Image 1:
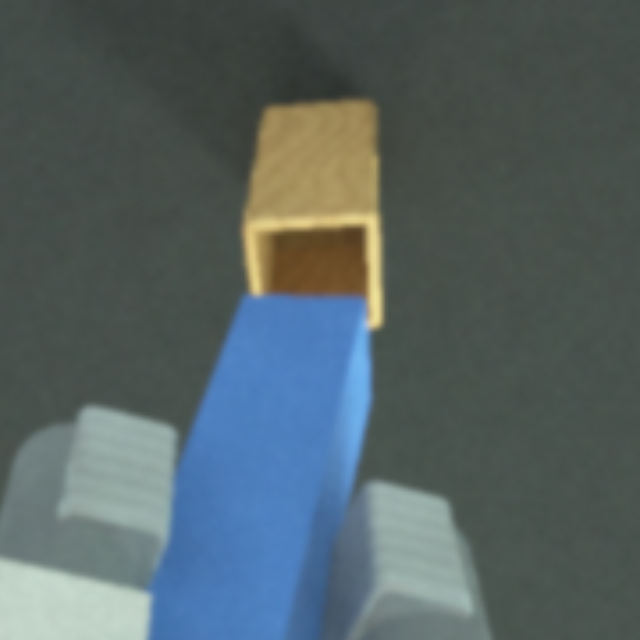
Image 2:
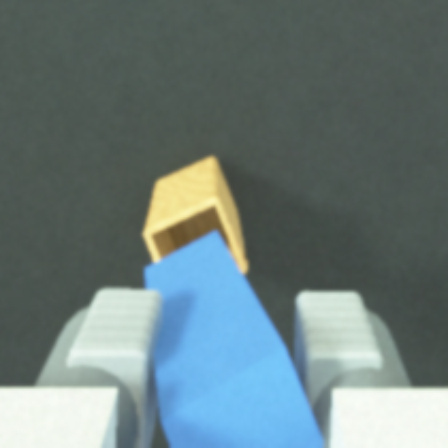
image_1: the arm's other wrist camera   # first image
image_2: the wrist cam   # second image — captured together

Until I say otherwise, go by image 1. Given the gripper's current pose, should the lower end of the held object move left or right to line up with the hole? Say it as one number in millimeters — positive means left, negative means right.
0.0
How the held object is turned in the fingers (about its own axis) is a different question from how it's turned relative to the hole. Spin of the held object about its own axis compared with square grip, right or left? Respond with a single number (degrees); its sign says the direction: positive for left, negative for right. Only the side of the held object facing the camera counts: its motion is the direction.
26
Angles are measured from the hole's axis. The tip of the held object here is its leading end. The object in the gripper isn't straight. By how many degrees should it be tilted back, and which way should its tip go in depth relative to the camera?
4°, tip away from the camera
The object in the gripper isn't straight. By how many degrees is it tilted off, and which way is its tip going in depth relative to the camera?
4°, tip toward the camera
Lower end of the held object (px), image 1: (309, 346)
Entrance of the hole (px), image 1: (313, 277)
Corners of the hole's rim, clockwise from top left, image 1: (253, 230), (367, 223), (371, 321), (264, 326)
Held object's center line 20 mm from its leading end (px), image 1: (277, 453)
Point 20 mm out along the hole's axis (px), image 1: (308, 359)
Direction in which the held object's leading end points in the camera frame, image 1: [0.21, -0.68, 0.70]
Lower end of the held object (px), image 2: (195, 286)
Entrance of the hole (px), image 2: (196, 251)
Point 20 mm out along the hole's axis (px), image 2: (195, 292)
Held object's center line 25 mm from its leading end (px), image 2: (213, 337)
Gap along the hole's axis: 17.2 mm
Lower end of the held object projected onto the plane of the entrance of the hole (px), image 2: (196, 252)
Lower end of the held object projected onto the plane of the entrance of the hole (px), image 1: (313, 276)
